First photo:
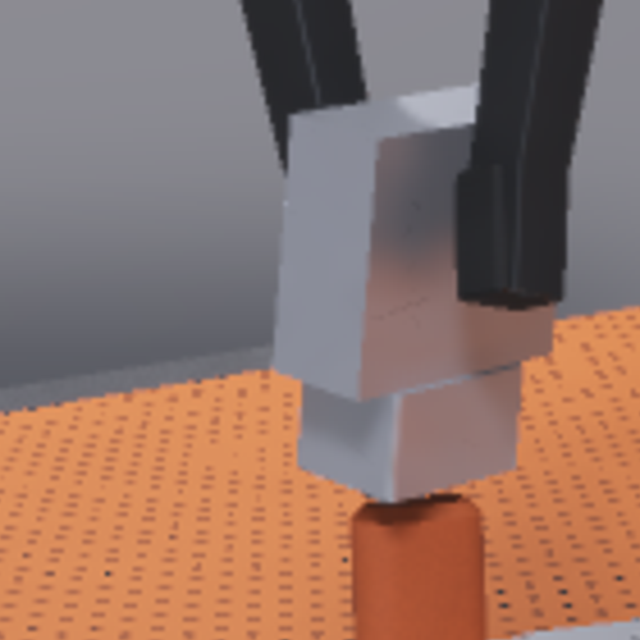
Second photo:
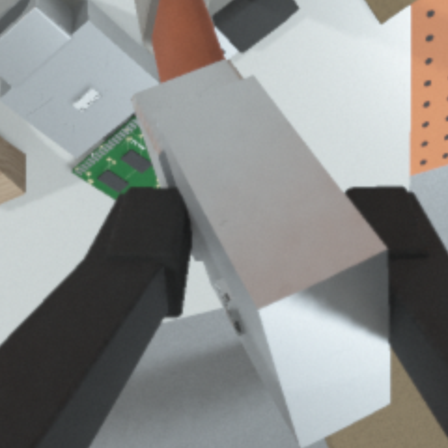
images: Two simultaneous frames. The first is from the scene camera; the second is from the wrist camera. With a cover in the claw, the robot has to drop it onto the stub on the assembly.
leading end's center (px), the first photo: (406, 468)
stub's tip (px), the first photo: (415, 501)
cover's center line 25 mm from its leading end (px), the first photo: (418, 305)
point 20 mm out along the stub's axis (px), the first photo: (410, 365)
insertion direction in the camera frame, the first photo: [0.03, 1.00, -0.04]
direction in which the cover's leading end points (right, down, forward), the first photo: [-0.06, 0.99, 0.11]
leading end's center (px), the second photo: (196, 135)
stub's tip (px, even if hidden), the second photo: (206, 122)
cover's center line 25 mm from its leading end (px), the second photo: (249, 226)
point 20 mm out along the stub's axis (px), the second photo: (227, 192)
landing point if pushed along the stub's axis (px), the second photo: (192, 121)
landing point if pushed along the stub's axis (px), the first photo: (407, 497)
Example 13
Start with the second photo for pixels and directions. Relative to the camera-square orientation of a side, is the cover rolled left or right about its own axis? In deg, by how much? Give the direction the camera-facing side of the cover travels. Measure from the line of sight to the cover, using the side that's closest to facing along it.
11° right
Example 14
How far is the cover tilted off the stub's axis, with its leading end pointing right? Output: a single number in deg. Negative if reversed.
-10
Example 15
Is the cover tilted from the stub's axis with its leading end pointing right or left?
left
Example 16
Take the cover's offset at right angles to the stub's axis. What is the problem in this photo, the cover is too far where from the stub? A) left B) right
A
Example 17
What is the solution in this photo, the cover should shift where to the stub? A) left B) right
B
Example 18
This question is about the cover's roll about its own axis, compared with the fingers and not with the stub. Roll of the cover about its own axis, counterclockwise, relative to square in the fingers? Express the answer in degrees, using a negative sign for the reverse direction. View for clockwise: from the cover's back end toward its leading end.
8
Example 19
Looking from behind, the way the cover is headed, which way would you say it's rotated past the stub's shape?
Counterclockwise.
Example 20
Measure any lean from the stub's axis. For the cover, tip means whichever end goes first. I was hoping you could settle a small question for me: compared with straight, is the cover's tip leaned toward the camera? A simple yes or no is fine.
Yes
